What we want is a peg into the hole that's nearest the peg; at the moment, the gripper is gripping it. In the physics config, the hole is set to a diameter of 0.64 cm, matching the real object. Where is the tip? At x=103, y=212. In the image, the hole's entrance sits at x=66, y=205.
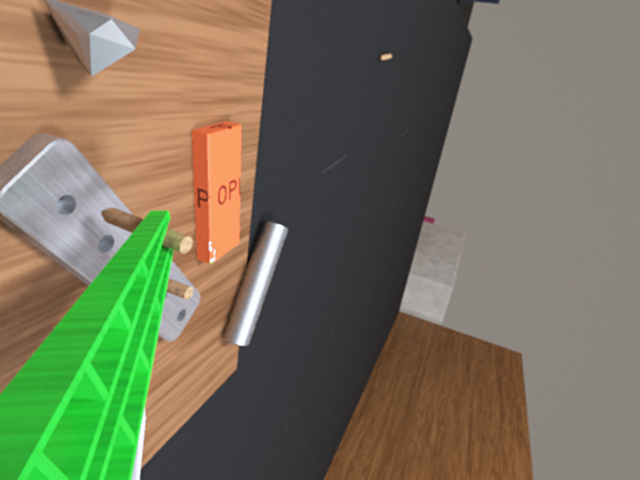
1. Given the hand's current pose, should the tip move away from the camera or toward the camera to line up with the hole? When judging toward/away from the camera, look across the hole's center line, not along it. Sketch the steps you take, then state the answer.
Tip at x=103, y=212, hole at x=66, y=205
Gap along the axis ≈ 9.8 mm
Pushed straight in, it lands at x=79, y=204
Its miss has a component of 11.9 px away from the camera
Scale that way ≈ 2.87 px/mm
Offset = 11.9 / 2.87 = 4.1 mm
Answer: Toward
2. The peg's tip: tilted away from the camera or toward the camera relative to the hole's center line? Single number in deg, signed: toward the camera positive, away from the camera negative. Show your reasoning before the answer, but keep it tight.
Tip at x=103, y=212
30 mm back along its center line: x=180, y=242
If it were straight, that would be at x=183, y=240
The difference has a component of 1.1 px toward the camera
At about 2.16 px/mm, that's 1.1 / 2.16 = 0.5 mm
Its tail end leans asin(0.5 / 30) = 1° that way, so its tip points away from the camera
Answer: -1
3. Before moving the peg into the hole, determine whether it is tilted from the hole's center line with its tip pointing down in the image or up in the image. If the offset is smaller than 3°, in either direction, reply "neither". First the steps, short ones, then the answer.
Tip at x=103, y=212
30 mm back along its center line: x=180, y=242
If it were straight, that would be at x=183, y=240
The difference has a component of 3.4 px down in the image
At about 3.58 px/mm, that's 3.4 / 3.58 = 0.9 mm
Its tail end leans asin(0.9 / 30) = 2° that way, so its tip points up in the image
Answer: neither
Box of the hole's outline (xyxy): [56, 194, 76, 215]
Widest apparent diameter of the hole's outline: 22 px
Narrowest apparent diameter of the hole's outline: 19 px
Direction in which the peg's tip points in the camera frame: [-0.90, -0.31, 0.32]
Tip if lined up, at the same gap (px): x=90, y=213
